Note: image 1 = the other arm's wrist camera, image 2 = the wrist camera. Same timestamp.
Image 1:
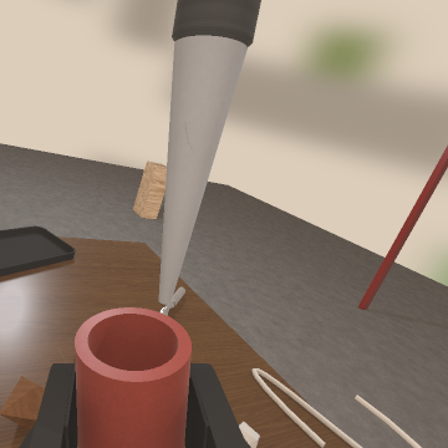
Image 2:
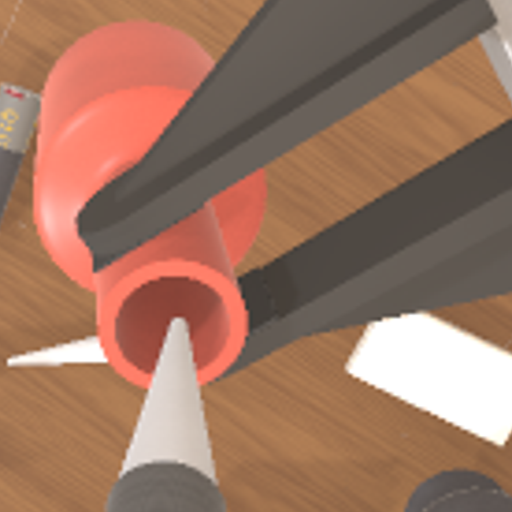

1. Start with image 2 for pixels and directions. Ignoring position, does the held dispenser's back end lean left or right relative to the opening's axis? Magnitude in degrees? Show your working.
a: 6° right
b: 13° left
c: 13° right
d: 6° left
Leading end at [178, 324]
30 mm back along its center line: [171, 439]
If it were straight, that would be at [204, 456]
The difference has a component of 29.1 px left
At about 8.81 px/mm, that's 29.1 / 8.81 = 3.3 mm
Its back end leans asin(3.3 / 30) = 6° that way, so its leading end points right
=> d
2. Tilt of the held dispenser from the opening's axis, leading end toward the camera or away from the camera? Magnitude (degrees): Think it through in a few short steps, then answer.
Leading end at [178, 324]
30 mm back along its center line: [171, 439]
If it were straight, that would be at [204, 456]
The difference has a component of 21.0 px toward the camera
At about 7.24 px/mm, that's 21.0 / 7.24 = 2.9 mm
Its back end leans asin(2.9 / 30) = 6° that way, so its leading end points away from the camera
=> away, 6°
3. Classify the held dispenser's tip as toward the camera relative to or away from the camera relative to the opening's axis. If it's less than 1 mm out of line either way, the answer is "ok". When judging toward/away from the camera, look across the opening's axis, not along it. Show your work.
Image 2: leading end at [178, 324], opening at [172, 327]
Image 1: leading end at [164, 301], opening at [132, 338]
Let g be the gap along the axis, d the offset away from image 2's camera, and s the offset to the right in image 2
s ≈ 1.0 mm
In image 2 it looks -0.3 mm out along the axis: 0.51 g + 0.86 d - 0.01 s = -0.3
In image 1 it looks 6.5 mm out along the axis: 0.81 g + 0.19 d - 0.56 s = 6.5
Solving: g = 10.2 mm, d = -6.4 mm
=> toward
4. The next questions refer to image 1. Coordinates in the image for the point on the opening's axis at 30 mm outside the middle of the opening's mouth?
[135, 190]
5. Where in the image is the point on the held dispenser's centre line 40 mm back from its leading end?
[206, 67]
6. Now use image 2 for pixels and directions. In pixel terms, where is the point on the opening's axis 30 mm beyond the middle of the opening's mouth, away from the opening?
[193, 448]
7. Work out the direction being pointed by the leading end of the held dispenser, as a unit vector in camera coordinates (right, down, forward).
[0.12, -0.35, 0.93]
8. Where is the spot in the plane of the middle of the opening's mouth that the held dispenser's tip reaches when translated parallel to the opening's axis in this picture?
[172, 290]
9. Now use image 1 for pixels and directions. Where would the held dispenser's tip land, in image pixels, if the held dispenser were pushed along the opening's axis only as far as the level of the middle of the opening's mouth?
[162, 349]
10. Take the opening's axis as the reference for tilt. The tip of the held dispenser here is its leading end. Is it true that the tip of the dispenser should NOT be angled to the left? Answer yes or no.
yes
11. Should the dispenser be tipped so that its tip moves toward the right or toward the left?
Its tip should move toward the right.
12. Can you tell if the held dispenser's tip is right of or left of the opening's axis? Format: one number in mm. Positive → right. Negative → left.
+5.8
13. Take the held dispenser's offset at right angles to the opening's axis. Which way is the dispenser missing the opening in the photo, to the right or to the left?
It's missing it to the right.
